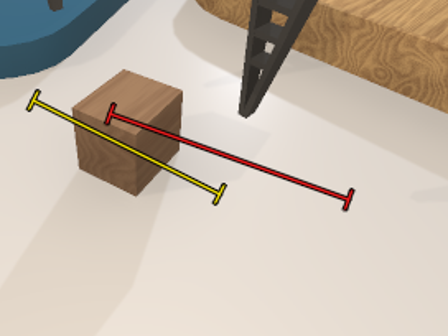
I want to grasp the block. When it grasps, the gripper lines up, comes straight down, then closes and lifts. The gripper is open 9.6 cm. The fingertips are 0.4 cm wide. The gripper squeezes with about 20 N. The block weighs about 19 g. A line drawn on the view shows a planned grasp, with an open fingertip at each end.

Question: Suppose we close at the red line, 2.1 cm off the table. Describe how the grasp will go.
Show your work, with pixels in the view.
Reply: Open fingertips: (110, 113) and (348, 199)
Way in: a finger hits the block at (99, 92).
Answer: A finger hits the block on the way in.
